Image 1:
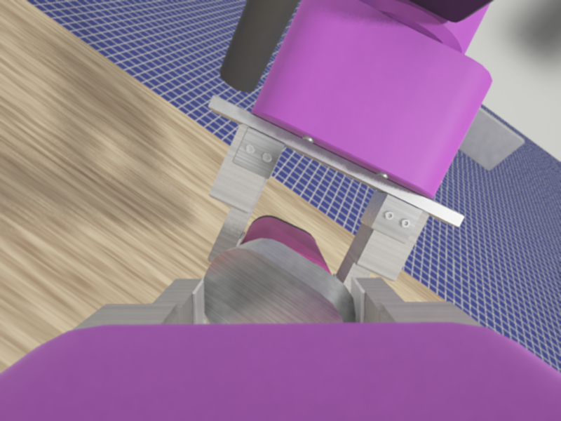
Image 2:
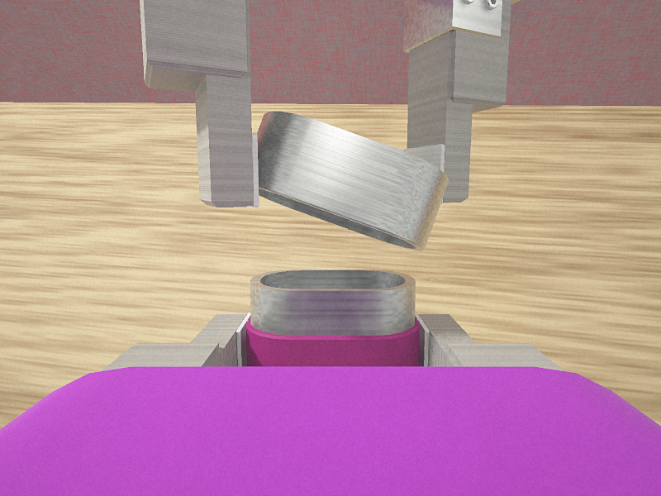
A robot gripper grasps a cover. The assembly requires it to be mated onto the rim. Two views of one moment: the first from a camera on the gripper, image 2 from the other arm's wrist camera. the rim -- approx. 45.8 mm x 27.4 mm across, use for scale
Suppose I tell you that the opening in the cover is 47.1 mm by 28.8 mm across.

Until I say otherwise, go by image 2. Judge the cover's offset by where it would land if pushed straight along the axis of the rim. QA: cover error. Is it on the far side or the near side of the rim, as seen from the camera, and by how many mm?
Near side, 4 mm
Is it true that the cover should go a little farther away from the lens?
Yes
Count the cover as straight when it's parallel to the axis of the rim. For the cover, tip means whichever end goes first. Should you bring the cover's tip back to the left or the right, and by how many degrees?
The right, 20°
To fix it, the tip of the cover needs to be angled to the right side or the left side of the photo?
It needs to be angled to the right side.
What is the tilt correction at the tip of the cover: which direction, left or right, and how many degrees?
Right, 20°
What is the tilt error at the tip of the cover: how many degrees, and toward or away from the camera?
9° toward the camera
